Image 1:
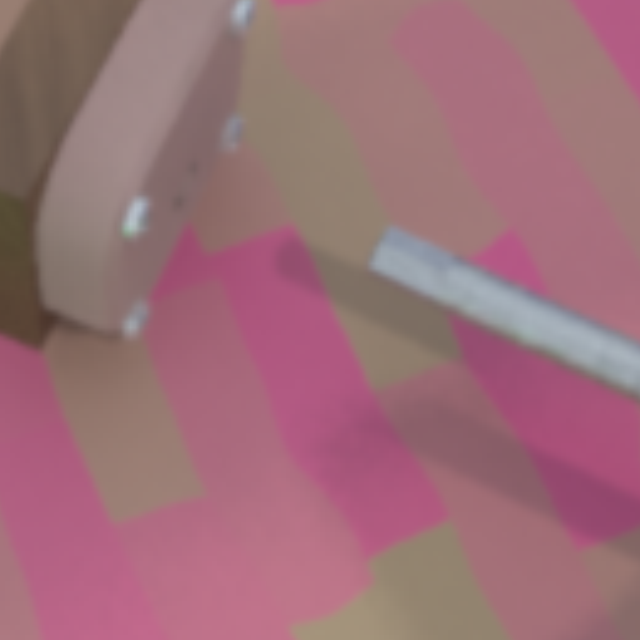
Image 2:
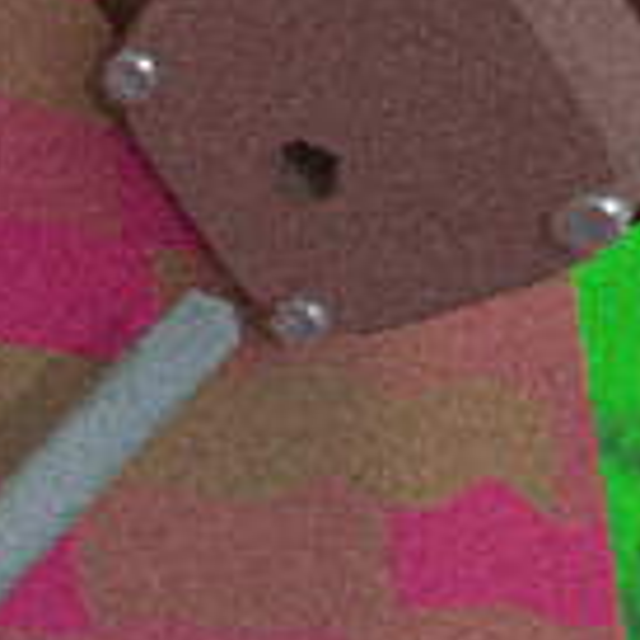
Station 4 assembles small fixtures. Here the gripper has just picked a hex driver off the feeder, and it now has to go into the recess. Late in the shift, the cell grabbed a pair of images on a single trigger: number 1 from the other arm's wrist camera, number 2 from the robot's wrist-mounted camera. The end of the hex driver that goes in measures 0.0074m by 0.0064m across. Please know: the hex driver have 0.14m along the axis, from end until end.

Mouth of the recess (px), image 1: [185, 185]
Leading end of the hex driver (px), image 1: [376, 248]
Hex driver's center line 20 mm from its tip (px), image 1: [513, 313]
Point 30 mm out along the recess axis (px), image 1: [388, 266]
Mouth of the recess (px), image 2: [301, 174]
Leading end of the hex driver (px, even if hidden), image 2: [203, 320]
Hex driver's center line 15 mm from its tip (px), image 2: [120, 409]
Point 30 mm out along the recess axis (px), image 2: [161, 347]
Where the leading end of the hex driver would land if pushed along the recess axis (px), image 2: [332, 159]
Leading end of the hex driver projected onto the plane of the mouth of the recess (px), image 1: [186, 173]
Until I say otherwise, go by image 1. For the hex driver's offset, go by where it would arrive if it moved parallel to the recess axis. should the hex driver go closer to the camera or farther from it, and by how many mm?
farther from the camera, 3.1 mm
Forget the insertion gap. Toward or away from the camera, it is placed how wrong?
Too much toward the camera
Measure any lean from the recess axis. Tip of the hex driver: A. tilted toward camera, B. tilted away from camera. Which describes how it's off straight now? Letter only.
B
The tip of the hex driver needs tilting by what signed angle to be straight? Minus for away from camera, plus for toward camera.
+2°
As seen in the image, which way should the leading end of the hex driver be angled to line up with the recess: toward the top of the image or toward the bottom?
bottom
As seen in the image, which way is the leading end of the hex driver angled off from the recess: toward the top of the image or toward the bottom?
top
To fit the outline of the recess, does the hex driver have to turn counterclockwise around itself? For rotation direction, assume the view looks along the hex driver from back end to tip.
No
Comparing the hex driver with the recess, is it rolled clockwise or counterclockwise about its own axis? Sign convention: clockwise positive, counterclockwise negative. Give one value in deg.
-12
